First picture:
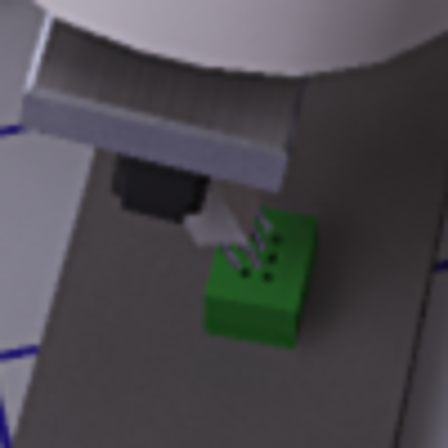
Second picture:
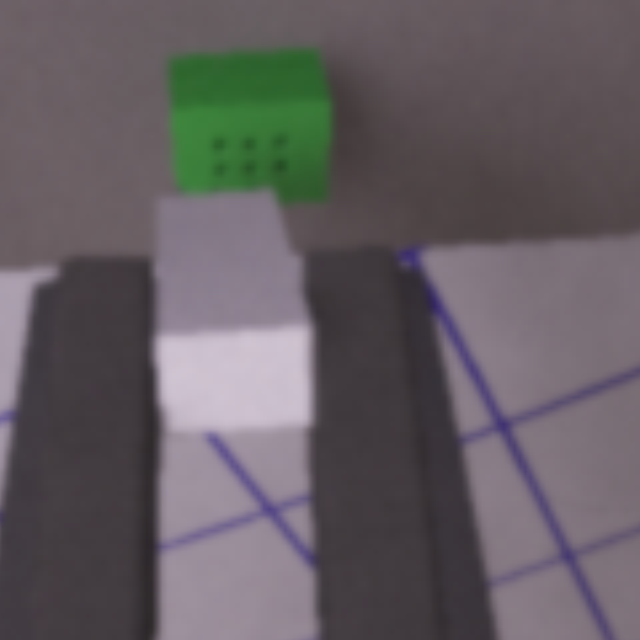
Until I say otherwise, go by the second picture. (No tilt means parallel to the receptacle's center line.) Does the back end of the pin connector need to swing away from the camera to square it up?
Yes
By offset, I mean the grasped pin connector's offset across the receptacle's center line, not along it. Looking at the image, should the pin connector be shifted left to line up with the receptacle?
No
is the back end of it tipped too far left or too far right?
right
